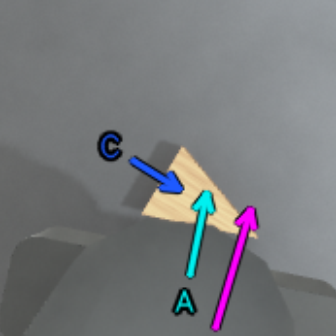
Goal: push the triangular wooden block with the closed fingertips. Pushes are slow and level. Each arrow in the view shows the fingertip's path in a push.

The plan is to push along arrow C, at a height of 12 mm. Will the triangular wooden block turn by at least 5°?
No.

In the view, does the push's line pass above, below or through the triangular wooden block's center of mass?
Through it

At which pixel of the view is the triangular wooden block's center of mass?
(194, 198)

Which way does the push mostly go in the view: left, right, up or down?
right

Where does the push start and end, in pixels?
From (133, 160) to (179, 189)
